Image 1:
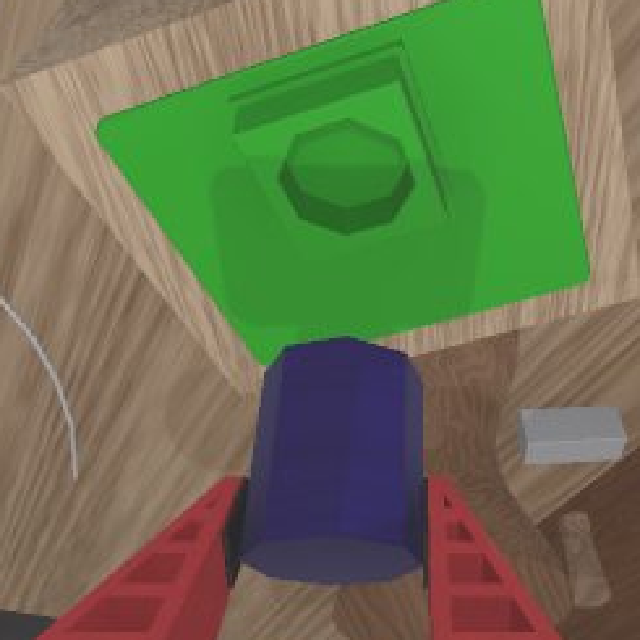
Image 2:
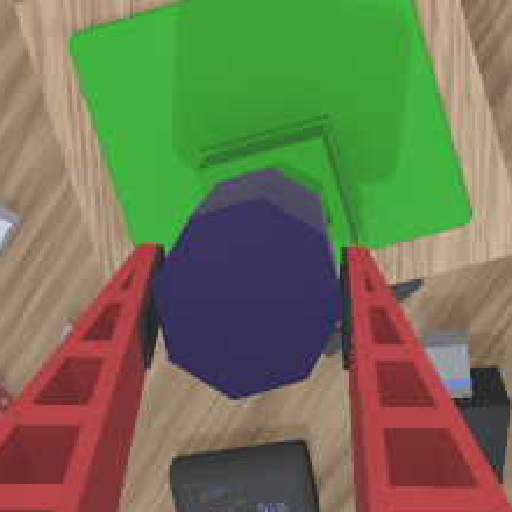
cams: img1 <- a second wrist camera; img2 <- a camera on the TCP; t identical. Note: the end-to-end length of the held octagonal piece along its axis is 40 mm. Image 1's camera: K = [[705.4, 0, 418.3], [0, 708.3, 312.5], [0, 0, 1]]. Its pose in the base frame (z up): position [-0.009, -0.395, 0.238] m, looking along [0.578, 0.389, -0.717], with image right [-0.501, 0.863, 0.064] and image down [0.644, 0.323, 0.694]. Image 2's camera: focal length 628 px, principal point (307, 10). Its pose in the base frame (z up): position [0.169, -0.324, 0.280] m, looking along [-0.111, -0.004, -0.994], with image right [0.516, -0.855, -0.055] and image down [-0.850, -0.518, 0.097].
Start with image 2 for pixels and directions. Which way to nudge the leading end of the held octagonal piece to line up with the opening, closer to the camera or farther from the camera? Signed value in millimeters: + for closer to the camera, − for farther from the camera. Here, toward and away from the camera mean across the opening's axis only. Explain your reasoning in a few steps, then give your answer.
Image 2: leading end at (261, 240), opening at (277, 215)
Image 1: leading end at (344, 378), opening at (346, 182)
Let g be the gap along the axis, d the offset away from image 2's camera, and s the offset to the right in image 2
s ≈ -2.6 mm
In image 2 it looks 6.4 mm out along the axis: 0.41 g + 0.91 d + 0.01 s = 6.4
In image 1 it looks 42.4 mm out along the axis: 0.55 g - 0.82 d - 0.12 s = 42.4
Solving: g = 52.1 mm, d = -16.4 mm
Answer: -16.4

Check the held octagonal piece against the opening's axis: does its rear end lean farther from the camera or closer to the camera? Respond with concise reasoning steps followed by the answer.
If it were straight, the held octagonal piece would be seen about 27° from end-on
It's seen about 14° from end-on
Its rear end leans 27 - 14 = 13° closer to the camera, so its leading end points farther from the camera
Answer: closer
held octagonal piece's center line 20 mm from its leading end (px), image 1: (338, 464)
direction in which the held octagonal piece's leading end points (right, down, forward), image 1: [0.00, -0.83, 0.56]
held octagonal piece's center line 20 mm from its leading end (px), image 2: (255, 264)
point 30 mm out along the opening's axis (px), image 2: (266, 261)
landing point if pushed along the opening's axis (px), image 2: (282, 166)
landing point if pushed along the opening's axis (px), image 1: (346, 233)
